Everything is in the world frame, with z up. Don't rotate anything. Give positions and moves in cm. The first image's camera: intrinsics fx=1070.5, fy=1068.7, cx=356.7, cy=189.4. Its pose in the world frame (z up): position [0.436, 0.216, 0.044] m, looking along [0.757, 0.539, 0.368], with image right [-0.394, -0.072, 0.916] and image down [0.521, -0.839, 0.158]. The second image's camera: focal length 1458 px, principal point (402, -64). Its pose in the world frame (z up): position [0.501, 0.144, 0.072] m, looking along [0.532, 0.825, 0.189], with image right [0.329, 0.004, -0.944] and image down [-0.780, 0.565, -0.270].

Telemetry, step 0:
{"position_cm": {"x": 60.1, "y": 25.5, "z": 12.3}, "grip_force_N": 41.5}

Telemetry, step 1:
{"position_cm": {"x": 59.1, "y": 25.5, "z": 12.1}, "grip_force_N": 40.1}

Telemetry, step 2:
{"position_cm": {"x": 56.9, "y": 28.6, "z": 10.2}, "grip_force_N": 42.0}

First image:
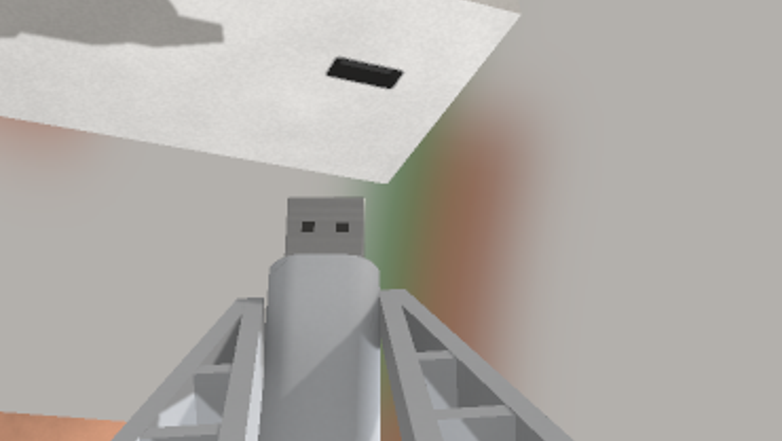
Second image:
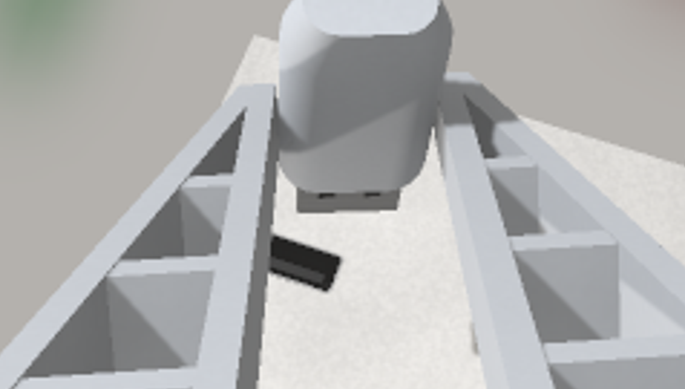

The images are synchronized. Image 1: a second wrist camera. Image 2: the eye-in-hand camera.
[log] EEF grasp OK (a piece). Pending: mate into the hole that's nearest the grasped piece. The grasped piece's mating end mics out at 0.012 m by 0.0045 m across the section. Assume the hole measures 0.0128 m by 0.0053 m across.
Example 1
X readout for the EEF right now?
56.9

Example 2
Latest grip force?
42.0 N

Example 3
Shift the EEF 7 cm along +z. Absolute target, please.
{"x": 56.9, "y": 28.6, "z": 17.2}
